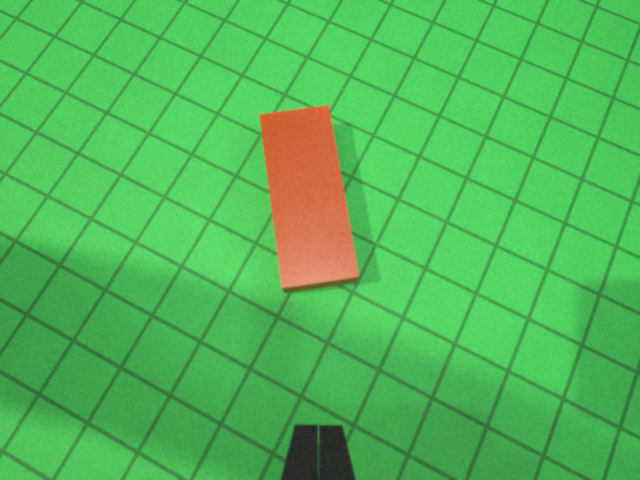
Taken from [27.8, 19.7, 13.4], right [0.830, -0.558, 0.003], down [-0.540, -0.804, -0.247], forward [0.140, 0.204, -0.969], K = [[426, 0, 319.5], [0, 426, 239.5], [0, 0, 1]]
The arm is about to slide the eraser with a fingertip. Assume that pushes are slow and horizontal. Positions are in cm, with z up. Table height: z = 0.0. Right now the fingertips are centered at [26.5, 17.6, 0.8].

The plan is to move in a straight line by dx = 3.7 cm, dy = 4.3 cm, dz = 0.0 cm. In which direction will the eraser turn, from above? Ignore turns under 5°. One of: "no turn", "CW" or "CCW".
CCW

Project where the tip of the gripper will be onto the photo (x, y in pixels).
[341, 242]

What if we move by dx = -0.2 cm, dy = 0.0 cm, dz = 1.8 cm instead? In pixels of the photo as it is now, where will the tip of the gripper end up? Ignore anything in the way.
[309, 464]
